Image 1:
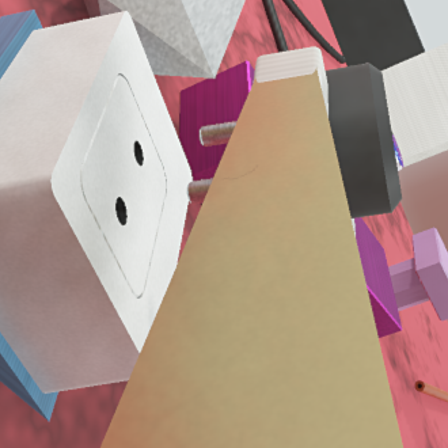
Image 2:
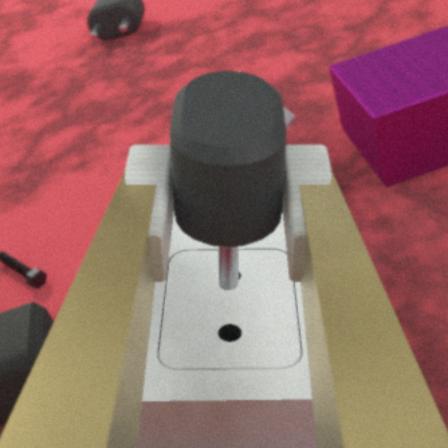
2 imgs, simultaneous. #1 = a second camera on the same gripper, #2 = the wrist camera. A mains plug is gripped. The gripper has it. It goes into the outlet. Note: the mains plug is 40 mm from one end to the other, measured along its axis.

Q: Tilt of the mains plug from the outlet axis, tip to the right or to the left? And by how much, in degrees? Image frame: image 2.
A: Left, 1 degree

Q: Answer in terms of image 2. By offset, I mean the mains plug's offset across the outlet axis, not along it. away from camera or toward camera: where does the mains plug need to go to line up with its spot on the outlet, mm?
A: toward camera, 1.6 mm

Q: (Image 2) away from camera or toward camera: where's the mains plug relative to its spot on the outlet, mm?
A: away from camera, 1.6 mm

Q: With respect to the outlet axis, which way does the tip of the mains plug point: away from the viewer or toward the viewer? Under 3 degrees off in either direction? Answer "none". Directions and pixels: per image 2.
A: none

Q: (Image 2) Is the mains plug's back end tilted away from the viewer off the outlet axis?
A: No
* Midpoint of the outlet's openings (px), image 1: (130,180)
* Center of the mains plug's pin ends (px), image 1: (195,163)
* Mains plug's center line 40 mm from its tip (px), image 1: (391,133)
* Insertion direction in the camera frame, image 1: [-0.98, 0.18, 0.10]
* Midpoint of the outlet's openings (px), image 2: (230,303)
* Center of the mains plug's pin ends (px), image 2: (228,255)
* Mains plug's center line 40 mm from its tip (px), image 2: (228,106)
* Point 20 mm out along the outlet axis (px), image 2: (228,239)
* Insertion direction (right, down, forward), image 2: [0.02, 0.84, 0.55]
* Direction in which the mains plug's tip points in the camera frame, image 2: [0.00, 0.82, 0.57]
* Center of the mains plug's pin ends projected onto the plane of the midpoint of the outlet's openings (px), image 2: (229,298)
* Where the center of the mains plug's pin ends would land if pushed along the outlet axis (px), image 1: (131,175)
